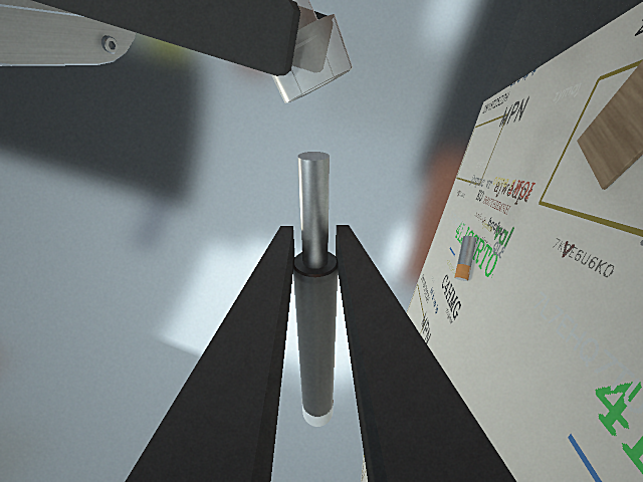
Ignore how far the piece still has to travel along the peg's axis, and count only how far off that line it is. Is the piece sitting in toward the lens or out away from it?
out

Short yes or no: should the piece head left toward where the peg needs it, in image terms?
Yes

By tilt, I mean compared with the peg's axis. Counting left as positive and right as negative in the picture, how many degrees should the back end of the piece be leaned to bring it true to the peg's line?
-25°

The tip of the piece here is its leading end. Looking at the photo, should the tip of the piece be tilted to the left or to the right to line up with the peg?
To the left.
